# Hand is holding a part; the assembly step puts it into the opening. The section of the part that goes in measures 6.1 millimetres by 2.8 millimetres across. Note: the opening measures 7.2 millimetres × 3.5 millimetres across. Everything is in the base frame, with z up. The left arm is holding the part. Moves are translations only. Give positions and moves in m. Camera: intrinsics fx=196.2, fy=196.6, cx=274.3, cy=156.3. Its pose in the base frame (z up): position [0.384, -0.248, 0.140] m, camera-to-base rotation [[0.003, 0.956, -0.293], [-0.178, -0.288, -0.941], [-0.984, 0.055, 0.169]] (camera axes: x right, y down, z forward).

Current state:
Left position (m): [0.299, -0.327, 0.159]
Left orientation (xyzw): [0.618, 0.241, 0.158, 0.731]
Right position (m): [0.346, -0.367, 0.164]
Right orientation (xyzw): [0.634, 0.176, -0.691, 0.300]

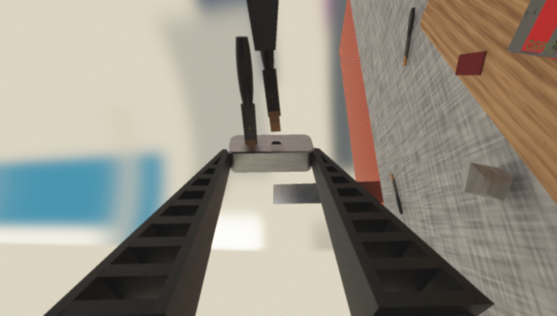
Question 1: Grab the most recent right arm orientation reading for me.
[0.634, 0.176, -0.691, 0.300]
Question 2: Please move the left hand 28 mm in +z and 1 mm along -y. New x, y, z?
[0.299, -0.328, 0.187]
